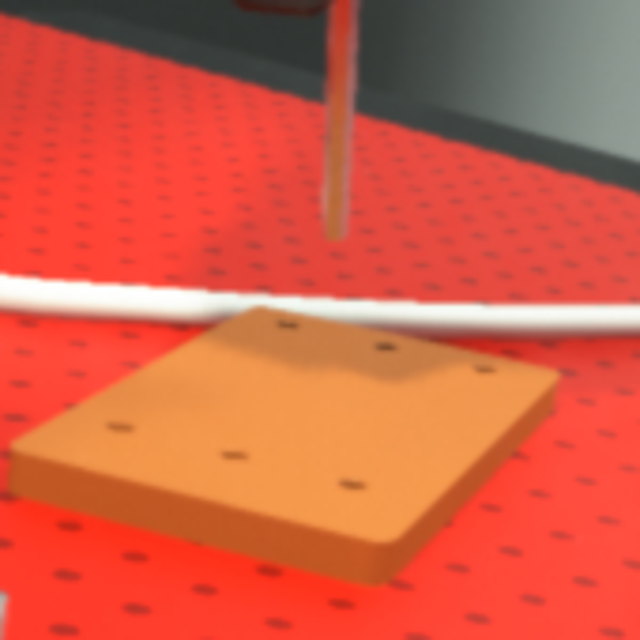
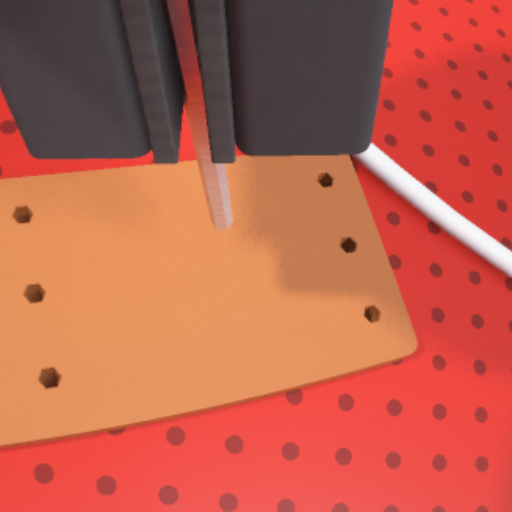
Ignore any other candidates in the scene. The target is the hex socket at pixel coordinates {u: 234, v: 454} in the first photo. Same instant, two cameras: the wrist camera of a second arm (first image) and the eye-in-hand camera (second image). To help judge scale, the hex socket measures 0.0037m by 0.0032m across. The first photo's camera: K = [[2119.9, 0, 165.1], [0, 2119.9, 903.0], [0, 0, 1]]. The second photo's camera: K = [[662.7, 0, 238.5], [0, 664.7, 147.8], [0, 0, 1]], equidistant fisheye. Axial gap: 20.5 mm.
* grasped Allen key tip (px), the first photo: (334, 236)
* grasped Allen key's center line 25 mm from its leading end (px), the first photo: (342, 38)
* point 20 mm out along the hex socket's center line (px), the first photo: (258, 282)
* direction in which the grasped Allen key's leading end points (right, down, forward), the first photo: [0.02, 0.66, 0.75]
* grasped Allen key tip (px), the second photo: (222, 221)
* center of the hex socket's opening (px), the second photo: (34, 292)
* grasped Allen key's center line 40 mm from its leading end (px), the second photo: (193, 71)
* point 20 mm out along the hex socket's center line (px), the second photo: (36, 247)
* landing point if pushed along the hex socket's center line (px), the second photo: (191, 269)
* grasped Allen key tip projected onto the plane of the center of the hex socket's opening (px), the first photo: (308, 399)

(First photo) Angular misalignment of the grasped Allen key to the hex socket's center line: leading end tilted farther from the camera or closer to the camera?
farther

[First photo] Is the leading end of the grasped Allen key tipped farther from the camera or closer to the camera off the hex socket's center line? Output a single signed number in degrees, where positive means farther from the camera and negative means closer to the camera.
+19

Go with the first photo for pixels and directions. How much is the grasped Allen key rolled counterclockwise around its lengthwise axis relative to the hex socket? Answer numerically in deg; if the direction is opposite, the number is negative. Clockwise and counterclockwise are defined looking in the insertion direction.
-16

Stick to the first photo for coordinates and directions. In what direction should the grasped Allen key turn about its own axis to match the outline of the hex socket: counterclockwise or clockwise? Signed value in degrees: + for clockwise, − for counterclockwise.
-16

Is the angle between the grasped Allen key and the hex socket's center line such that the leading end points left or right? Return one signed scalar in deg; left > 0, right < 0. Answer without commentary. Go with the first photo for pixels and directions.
-6

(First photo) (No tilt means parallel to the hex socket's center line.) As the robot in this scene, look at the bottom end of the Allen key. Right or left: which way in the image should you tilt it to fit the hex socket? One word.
left

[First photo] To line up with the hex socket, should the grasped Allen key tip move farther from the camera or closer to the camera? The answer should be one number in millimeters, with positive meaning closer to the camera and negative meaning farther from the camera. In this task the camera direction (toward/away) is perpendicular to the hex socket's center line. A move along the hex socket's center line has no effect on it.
+26.7

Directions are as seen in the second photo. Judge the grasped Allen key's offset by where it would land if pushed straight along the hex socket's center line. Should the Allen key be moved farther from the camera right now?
No

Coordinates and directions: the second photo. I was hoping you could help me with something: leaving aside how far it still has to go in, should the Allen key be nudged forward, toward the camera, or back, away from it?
forward
